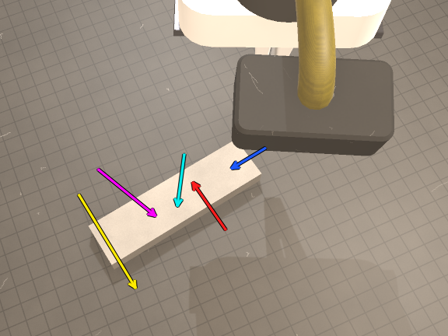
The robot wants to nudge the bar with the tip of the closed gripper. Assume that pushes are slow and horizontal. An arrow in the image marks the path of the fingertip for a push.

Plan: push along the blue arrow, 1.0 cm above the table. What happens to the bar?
It slides along with almost no turn.
